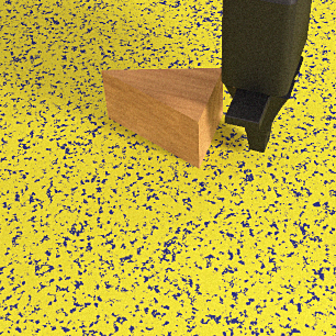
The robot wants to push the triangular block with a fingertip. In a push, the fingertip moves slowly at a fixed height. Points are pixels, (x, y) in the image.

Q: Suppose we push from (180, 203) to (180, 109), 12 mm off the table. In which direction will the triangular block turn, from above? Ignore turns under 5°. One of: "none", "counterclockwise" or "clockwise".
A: counterclockwise
